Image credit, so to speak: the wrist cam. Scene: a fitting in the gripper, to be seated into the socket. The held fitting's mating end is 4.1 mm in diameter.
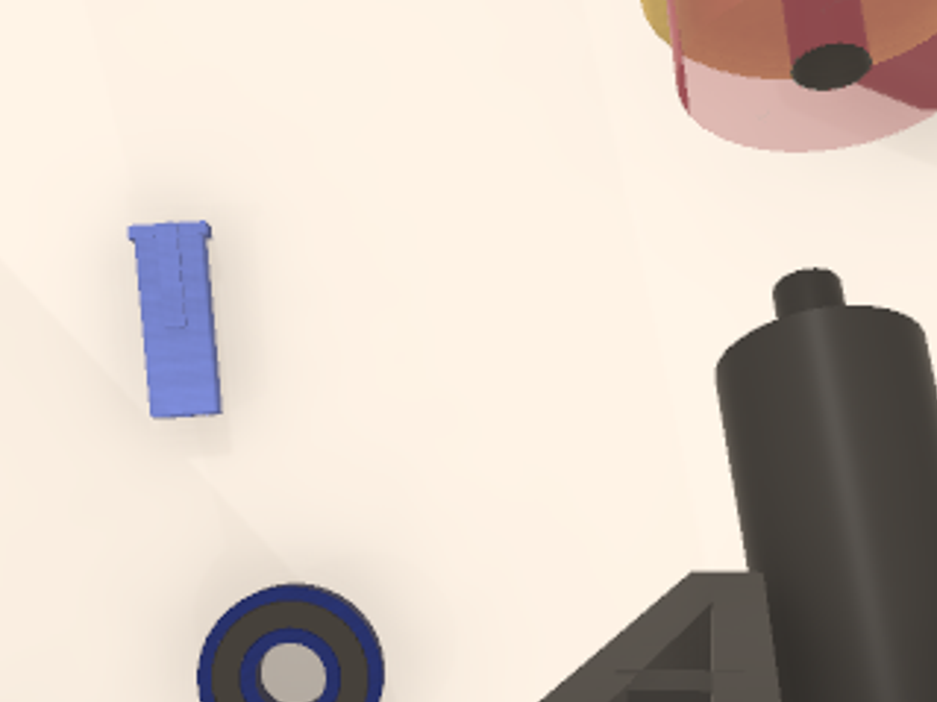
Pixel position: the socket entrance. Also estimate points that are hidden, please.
[831, 67]

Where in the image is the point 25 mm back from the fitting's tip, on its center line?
[882, 683]

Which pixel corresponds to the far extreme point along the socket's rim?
[833, 89]

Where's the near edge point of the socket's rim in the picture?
[828, 45]

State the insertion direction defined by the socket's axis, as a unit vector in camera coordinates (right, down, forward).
[-0.11, -0.94, 0.34]

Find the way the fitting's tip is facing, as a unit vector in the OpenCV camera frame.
[-0.14, -0.92, 0.37]

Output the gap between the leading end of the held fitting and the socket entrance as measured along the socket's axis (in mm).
10.7 mm

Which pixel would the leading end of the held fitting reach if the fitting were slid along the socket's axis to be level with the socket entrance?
[783, 129]

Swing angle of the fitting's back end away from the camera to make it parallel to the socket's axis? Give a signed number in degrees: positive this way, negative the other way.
1.6

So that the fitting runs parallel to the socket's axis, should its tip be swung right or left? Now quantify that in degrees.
Right, 2.4°

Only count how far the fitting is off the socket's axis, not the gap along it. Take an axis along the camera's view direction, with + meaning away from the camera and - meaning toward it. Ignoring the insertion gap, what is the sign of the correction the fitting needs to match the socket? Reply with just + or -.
-

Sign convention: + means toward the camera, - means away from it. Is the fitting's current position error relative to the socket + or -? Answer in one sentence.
The error is -.
